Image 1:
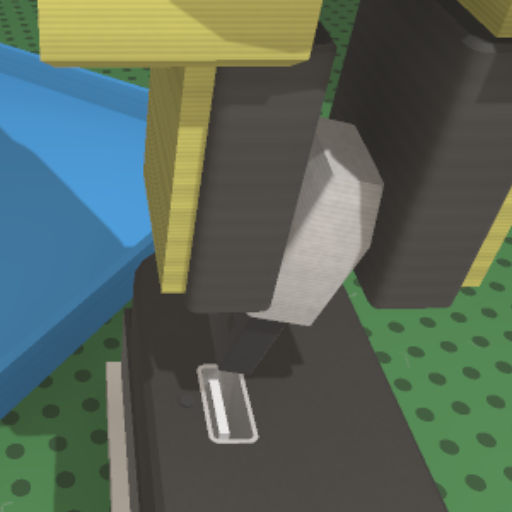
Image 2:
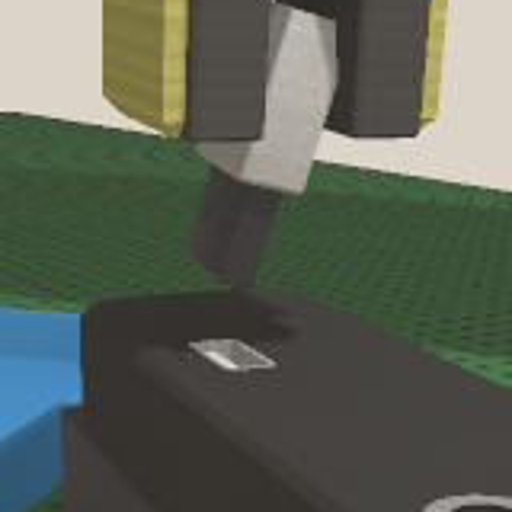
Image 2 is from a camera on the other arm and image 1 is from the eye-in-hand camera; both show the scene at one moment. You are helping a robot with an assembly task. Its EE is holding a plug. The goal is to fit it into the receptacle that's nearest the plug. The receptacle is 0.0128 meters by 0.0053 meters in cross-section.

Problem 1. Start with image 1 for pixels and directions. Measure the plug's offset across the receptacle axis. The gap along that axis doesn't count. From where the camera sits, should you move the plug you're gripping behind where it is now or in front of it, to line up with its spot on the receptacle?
In front
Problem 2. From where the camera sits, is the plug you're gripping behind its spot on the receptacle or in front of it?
Behind
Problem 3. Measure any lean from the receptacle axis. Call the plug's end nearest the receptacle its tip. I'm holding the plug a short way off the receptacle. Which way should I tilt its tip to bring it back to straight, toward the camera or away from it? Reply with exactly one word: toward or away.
toward
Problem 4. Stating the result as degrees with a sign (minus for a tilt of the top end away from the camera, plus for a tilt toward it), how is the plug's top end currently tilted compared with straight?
+3°
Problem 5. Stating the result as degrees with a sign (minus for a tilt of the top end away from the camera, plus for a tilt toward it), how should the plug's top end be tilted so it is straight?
-3°
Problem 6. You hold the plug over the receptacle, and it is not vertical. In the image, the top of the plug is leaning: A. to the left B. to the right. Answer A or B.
B
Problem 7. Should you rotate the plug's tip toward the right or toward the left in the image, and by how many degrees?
Toward the right, 16°
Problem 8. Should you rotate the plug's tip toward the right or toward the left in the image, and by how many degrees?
Toward the right, 16°
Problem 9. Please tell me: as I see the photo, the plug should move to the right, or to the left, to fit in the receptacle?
To the right
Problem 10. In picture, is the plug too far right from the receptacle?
No
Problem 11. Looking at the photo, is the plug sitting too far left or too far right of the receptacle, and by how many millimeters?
Too far left, 1 mm
